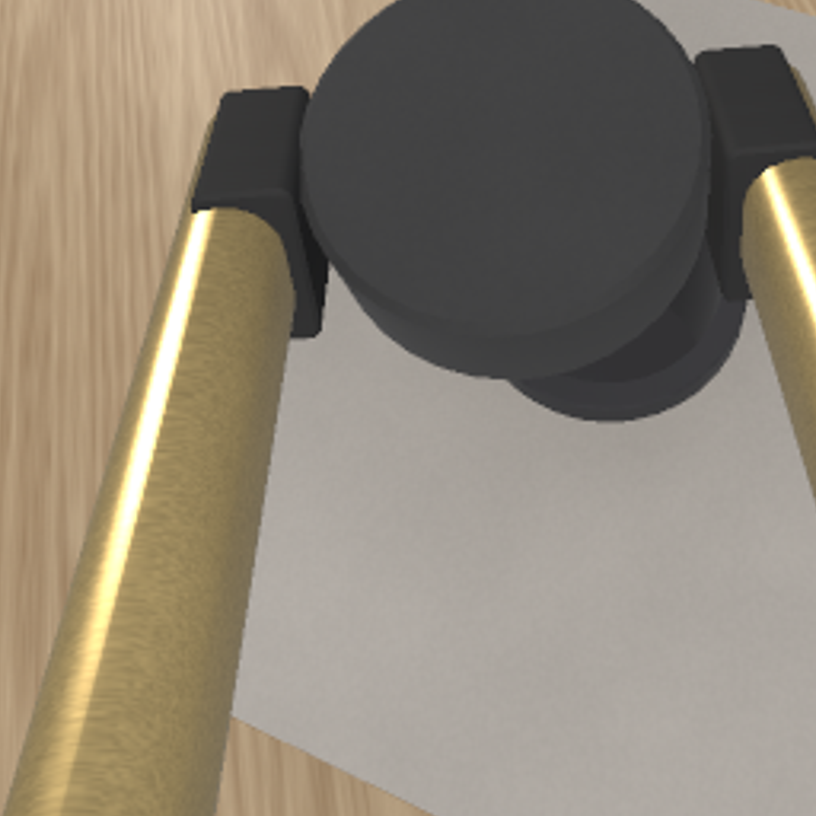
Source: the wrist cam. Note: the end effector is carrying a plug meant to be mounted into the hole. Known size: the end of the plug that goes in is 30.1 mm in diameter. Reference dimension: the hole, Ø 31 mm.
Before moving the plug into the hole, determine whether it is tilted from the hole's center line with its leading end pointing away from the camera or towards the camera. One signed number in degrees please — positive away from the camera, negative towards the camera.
+1.8

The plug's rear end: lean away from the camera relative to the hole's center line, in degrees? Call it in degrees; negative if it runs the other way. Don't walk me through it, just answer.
-1.8

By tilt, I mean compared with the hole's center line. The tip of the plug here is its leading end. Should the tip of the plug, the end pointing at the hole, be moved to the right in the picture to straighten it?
No

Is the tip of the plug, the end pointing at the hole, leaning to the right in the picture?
Yes

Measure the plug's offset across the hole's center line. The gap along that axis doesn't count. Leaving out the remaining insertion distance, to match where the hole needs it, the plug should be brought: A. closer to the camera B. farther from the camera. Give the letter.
B

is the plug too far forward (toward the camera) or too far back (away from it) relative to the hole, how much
too far forward, 2.6 mm

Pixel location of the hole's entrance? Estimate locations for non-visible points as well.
[607, 271]

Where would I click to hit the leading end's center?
[542, 287]

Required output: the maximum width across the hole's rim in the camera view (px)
230

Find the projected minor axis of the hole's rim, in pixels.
210

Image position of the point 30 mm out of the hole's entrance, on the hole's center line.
[603, 166]

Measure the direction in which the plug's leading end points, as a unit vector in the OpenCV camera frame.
[0.11, 0.45, 0.89]

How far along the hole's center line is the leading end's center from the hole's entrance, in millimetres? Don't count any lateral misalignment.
2.8 mm

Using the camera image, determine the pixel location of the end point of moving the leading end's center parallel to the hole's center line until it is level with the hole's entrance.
[543, 295]

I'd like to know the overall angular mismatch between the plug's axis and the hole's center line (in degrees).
3.0
